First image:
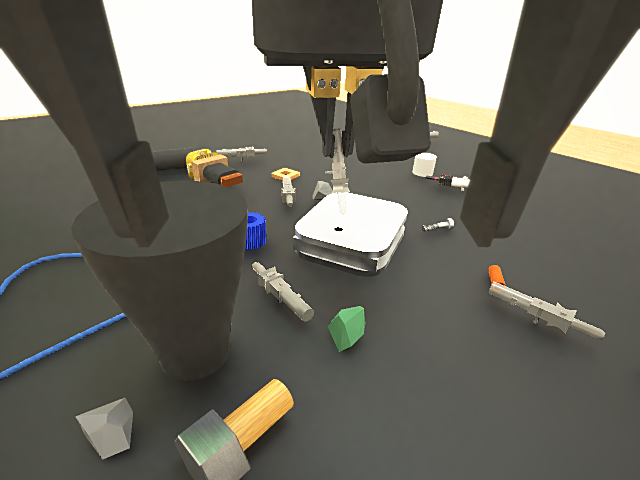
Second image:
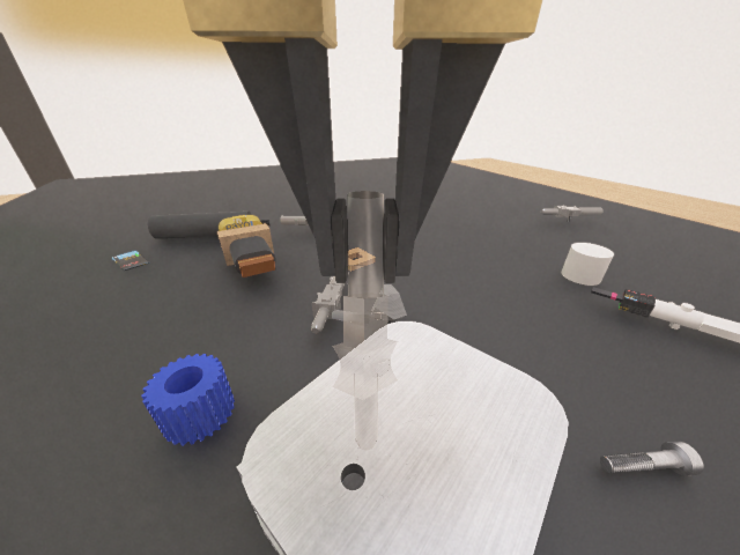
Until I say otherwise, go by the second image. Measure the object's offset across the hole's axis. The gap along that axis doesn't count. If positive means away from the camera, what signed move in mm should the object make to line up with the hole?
-1.5 mm

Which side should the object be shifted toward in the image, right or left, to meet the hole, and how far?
Left, 3.6 mm

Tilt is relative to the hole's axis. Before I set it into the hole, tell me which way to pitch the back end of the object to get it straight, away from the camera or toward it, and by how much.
Toward the camera by 26°
